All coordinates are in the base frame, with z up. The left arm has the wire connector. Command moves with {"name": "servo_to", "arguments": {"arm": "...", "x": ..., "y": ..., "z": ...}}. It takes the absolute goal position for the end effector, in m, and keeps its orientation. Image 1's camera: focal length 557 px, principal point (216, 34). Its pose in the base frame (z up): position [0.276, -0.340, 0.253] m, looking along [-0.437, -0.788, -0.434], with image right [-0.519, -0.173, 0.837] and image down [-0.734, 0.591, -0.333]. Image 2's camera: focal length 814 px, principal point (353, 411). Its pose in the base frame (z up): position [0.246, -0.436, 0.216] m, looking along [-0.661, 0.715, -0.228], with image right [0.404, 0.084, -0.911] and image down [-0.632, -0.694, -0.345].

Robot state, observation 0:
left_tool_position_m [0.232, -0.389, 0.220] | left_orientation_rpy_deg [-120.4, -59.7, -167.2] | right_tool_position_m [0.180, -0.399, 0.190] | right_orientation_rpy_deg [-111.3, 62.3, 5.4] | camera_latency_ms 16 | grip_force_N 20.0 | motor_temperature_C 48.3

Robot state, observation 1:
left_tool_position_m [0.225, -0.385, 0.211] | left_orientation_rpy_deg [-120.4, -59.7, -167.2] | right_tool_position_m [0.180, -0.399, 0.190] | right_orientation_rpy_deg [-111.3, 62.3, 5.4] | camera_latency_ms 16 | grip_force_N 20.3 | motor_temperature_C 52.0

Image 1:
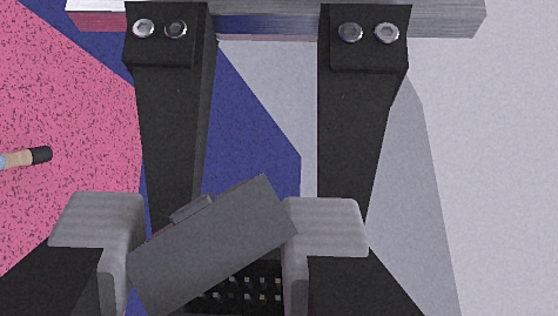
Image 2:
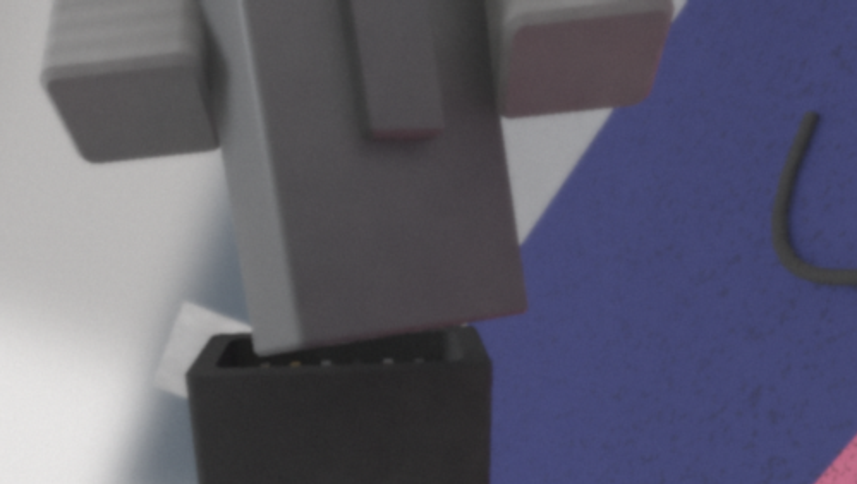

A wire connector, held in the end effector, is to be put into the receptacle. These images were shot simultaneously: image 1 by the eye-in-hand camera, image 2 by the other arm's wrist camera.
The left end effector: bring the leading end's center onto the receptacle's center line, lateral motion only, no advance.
{"name": "servo_to", "arguments": {"arm": "left", "x": 0.220, "y": -0.378, "z": 0.214}}

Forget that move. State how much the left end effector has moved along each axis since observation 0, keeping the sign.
[-0.007, 0.004, -0.009]
